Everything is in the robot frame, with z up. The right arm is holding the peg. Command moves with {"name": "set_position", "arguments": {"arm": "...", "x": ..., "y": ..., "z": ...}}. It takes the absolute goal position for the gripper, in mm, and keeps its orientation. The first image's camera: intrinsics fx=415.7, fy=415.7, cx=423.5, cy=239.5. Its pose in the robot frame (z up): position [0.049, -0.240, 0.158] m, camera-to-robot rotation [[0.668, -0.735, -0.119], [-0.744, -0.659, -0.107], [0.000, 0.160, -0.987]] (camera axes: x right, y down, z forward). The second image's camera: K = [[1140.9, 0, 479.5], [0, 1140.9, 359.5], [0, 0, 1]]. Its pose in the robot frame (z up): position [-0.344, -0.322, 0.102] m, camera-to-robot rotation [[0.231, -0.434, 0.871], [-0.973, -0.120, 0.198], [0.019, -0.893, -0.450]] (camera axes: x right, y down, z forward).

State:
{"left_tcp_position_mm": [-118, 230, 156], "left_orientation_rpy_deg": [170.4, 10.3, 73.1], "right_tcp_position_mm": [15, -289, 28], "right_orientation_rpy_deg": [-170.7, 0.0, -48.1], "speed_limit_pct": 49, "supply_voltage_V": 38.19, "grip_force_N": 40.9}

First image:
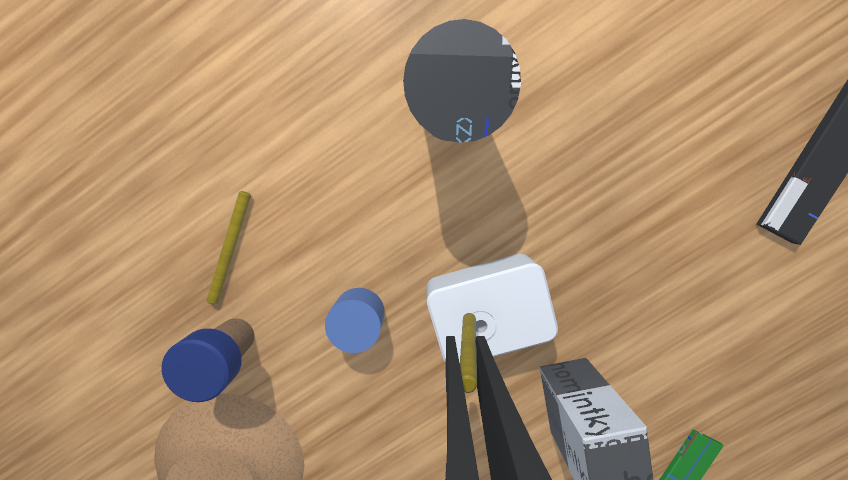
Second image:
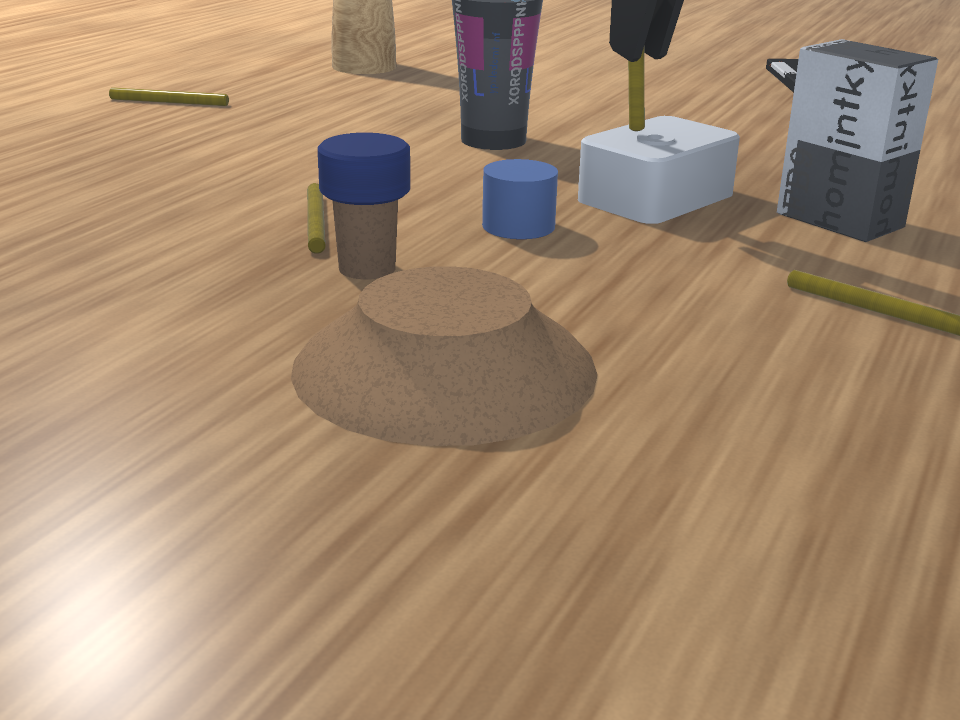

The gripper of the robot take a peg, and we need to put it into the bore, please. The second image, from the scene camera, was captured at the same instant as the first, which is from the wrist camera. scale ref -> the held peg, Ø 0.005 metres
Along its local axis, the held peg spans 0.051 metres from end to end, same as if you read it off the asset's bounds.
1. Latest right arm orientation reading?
[-170.7, 0.0, -48.1]
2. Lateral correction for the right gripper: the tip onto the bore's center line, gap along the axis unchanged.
{"name": "set_position", "arguments": {"arm": "right", "x": 15, "y": -295, "z": 28}}
